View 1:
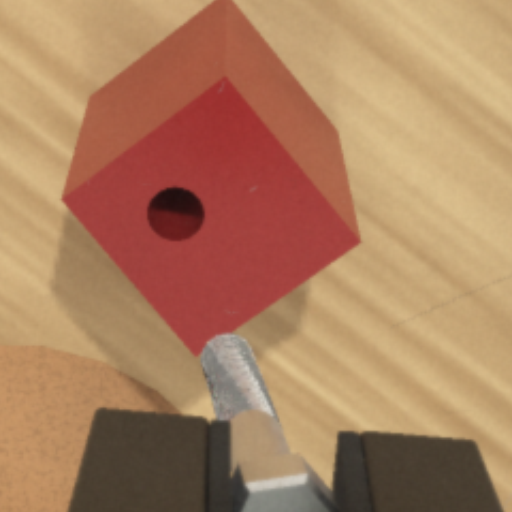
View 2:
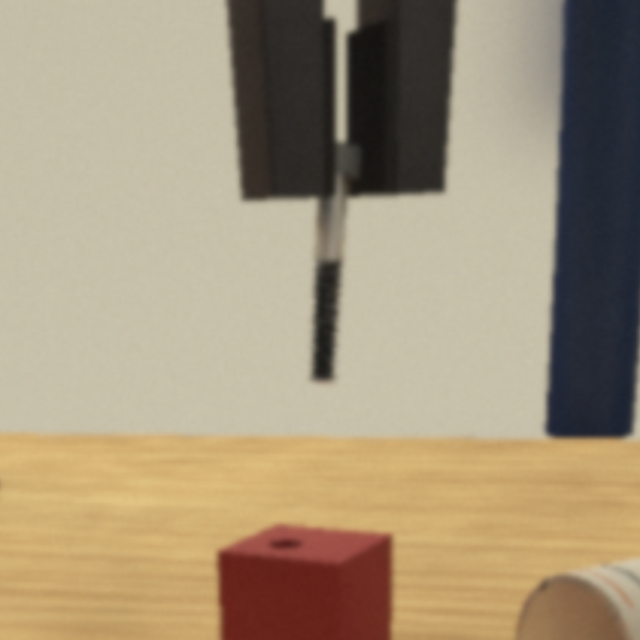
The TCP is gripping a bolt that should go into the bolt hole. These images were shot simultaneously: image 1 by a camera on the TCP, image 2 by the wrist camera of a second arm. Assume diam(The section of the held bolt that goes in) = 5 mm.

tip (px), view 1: (226, 357)
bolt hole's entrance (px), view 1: (175, 214)
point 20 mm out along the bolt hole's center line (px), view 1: (169, 285)
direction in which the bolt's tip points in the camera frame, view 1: [0.01, -0.26, 0.97]
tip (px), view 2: (322, 381)
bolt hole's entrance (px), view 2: (285, 544)
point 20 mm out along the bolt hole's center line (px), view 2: (282, 426)
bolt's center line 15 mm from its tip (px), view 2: (327, 285)
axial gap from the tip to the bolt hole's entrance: 27.2 mm
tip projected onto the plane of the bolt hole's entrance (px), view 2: (323, 545)
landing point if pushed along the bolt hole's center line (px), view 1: (226, 251)
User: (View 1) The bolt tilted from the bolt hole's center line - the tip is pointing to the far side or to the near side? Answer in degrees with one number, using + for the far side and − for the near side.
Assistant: +5
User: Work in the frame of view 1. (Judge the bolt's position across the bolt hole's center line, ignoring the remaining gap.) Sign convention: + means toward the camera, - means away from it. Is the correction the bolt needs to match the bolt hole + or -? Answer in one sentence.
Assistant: The correction is +.
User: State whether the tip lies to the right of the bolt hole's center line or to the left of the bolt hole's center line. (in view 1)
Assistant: right
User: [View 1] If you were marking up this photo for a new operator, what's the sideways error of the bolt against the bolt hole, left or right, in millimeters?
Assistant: Right, 5.6 mm
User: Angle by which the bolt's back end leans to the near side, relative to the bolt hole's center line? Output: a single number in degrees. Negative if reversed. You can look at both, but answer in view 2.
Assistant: -7
